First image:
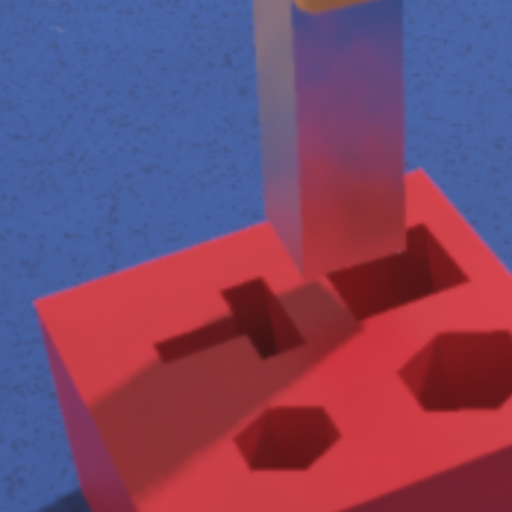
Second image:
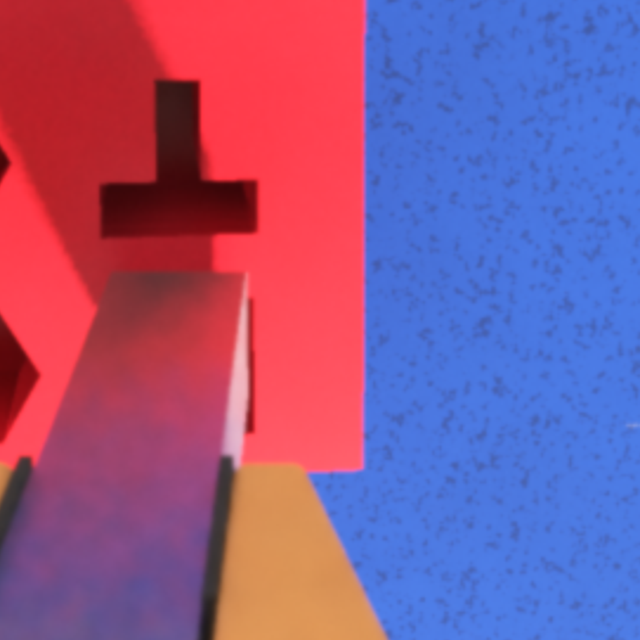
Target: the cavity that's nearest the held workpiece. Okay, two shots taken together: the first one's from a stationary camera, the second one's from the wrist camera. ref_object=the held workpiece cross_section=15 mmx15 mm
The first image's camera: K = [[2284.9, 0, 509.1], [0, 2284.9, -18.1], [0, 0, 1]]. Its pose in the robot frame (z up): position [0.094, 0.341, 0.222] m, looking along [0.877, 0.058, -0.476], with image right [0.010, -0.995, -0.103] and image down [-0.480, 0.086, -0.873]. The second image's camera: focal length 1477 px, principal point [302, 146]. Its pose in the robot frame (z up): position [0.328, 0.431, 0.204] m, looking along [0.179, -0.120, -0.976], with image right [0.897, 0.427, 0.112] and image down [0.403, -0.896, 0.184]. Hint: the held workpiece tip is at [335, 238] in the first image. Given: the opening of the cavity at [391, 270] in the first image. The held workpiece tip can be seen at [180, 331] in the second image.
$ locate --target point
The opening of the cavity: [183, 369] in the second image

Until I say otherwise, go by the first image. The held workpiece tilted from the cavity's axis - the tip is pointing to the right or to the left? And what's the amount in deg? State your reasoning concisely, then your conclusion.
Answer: Tip at [335, 238]
30 mm back along its center line: [328, 60]
If it were straight, that would be at [303, 52]
The difference has a component of 23.7 px to the right
At about 7.62 px/mm, that's 23.7 / 7.62 = 3.1 mm
Its rear end leans asin(3.1 / 30) = 6° that way, so its tip points to the left
Final answer: left, 6°

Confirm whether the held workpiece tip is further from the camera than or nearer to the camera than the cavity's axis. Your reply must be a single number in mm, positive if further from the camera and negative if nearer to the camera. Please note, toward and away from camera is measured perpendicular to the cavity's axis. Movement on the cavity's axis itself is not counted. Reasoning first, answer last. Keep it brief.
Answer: The first image: tip at [335, 238], cavity at [391, 270]
The second image: tip at [180, 331], cavity at [183, 369]
Let g be the gap along the axis, d the offset away from the first image's camera, and s the offset to the right in the first image
s ≈ -7.1 mm
In the first image it looks 5.7 mm out along the axis: 0.82 g + 0.58 d + 0.01 s = 5.7
In the second image it looks 0.2 mm across the axis (right is positive): 0.93 d - 0.36 s = 0.2
Solving: g = 8.8 mm, d = -2.5 mm
Final answer: -2.5

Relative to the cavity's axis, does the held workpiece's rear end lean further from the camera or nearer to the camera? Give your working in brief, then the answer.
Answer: If it were straight, the held workpiece would be seen about 56° from end-on
It's seen about 51° from end-on
Its rear end leans 56 - 51 = 5° nearer to the camera, so its tip points further from the camera
Final answer: nearer
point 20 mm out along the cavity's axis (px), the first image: [373, 152]
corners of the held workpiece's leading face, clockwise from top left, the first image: [274, 223], [361, 198], [397, 253], [308, 279]
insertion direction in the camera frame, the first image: [0.10, 0.87, 0.48]
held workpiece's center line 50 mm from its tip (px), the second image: [125, 567]
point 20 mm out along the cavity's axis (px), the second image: [189, 431]
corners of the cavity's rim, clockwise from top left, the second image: [108, 302], [253, 297], [255, 434], [112, 440]
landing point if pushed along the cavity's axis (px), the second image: [178, 308]
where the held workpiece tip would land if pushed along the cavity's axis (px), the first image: [343, 289]
